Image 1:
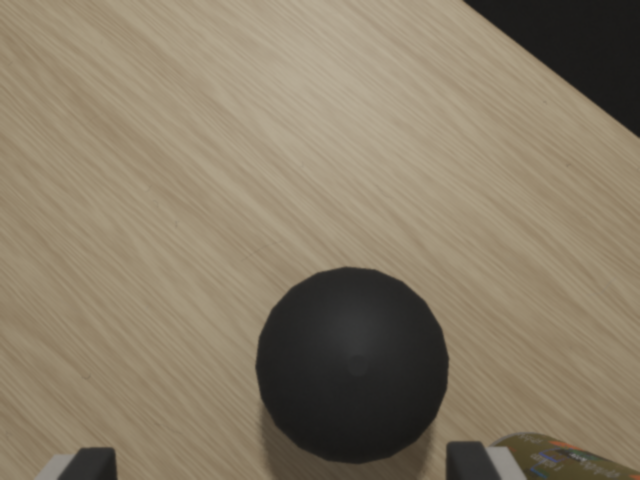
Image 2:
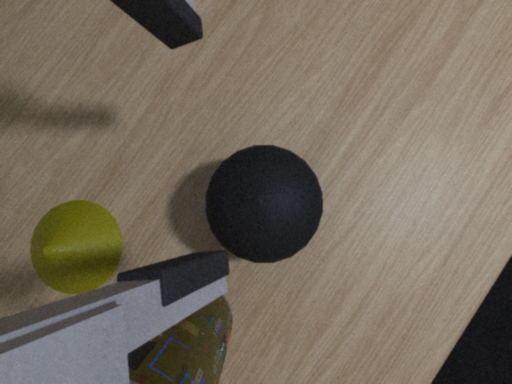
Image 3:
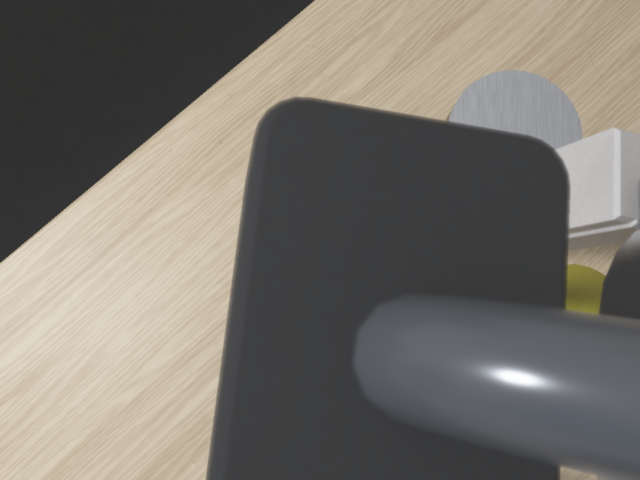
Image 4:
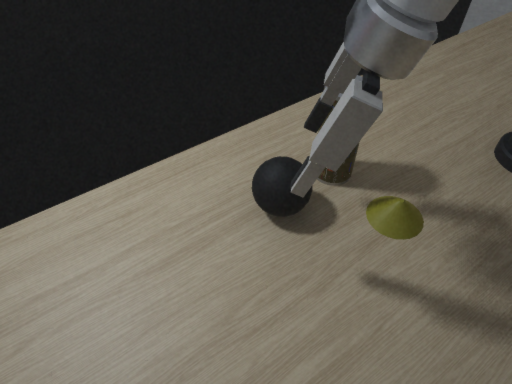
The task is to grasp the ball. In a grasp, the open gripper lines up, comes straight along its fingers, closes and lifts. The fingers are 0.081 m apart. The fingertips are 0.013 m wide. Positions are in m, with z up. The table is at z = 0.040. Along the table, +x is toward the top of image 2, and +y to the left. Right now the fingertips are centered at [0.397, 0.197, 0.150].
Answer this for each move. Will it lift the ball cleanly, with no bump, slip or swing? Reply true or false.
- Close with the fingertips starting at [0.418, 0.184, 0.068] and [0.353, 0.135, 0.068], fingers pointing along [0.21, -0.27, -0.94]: true
